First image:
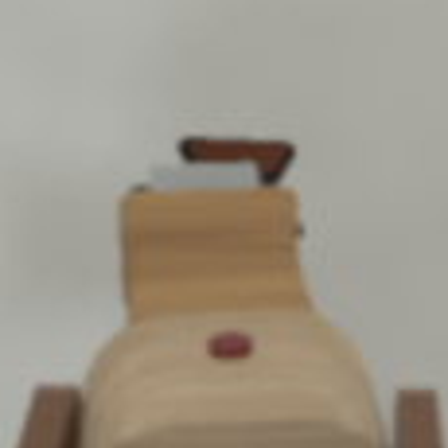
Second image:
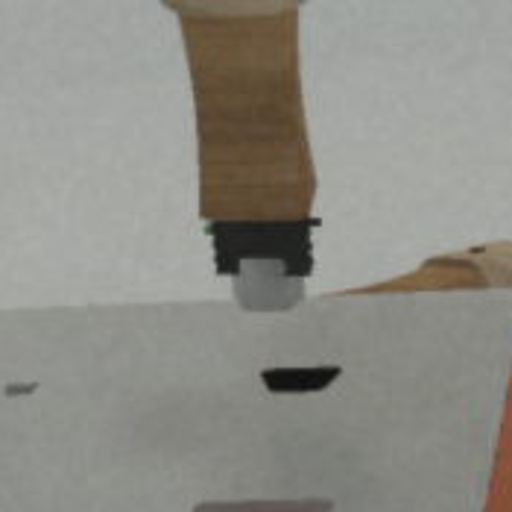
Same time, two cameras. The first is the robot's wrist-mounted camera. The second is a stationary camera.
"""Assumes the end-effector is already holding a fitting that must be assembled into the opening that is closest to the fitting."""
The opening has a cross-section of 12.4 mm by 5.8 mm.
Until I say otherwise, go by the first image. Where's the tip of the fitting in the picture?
[202, 184]

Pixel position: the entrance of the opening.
[236, 165]

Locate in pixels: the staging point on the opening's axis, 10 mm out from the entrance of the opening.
[232, 200]

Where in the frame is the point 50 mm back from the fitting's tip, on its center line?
[225, 388]

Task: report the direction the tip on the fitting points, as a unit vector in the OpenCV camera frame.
[-0.10, -0.43, 0.90]

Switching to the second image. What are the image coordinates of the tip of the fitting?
[268, 304]

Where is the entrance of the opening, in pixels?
[299, 379]

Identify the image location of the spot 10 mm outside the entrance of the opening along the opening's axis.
[287, 326]

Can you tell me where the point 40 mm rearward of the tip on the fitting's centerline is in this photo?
[245, 70]

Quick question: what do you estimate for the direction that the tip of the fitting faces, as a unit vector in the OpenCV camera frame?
[0.09, 0.84, 0.54]

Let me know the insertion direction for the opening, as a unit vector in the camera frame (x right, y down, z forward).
[0.18, 0.81, 0.56]

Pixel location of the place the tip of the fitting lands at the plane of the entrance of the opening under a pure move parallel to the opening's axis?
[282, 370]

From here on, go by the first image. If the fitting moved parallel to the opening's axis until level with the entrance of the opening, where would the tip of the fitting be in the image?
[208, 141]

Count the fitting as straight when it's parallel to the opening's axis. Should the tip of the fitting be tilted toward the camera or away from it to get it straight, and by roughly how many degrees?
Toward the camera, 3°

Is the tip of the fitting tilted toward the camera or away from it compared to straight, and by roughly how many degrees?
Away from the camera, 3°

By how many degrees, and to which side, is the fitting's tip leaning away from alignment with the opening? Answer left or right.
5 degrees, left

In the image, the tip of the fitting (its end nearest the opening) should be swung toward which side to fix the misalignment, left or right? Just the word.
right

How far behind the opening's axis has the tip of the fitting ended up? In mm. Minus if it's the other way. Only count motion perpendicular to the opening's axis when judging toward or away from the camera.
-2

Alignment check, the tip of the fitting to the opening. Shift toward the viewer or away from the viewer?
away

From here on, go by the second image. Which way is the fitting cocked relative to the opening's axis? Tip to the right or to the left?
left

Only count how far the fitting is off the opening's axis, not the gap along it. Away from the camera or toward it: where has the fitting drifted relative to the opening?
Away from it

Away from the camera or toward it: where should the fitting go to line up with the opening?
Toward it
